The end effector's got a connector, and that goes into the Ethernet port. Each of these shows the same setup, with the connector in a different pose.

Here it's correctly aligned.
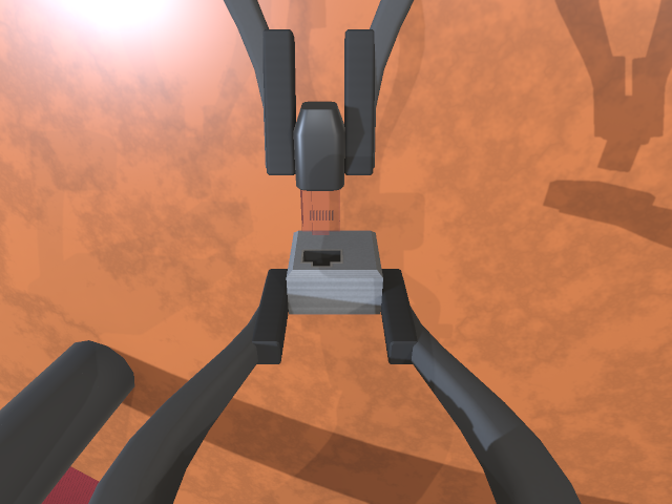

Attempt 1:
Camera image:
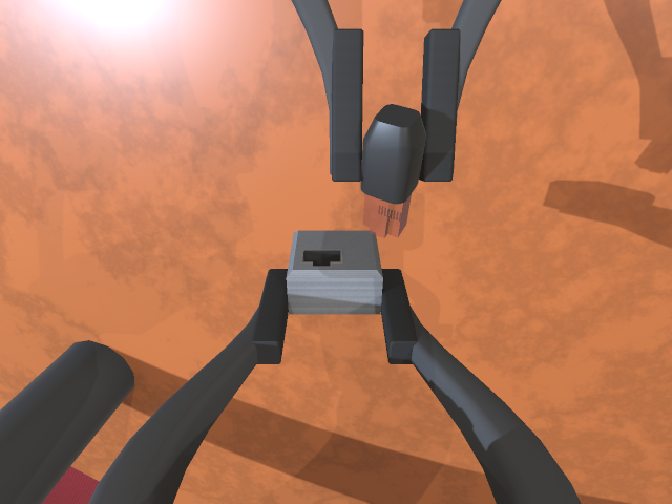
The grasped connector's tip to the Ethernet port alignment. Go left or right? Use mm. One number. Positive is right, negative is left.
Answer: -19.5

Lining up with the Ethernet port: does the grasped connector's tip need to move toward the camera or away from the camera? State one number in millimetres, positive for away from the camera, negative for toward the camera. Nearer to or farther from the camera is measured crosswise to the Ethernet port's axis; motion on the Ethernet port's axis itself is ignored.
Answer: +0.7

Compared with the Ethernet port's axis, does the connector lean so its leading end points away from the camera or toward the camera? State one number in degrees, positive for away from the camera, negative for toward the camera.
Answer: +15
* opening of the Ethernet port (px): (321, 256)
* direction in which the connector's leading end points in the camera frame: [0.00, 0.69, 0.73]

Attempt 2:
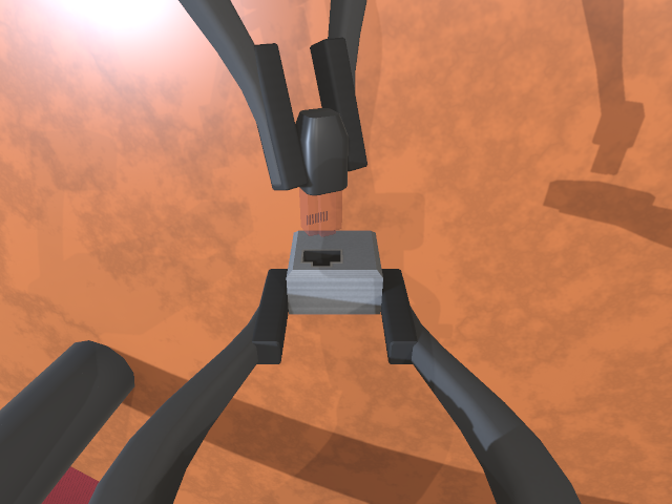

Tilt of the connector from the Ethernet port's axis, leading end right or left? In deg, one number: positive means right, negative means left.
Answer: 0

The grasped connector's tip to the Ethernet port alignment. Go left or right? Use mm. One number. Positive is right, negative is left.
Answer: 0.0

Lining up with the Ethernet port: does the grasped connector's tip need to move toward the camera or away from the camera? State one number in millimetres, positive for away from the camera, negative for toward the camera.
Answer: -4.6

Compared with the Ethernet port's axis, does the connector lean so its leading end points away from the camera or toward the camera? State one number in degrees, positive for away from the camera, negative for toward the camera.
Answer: 0
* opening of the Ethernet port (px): (321, 256)
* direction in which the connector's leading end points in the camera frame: [0.00, 0.85, 0.53]
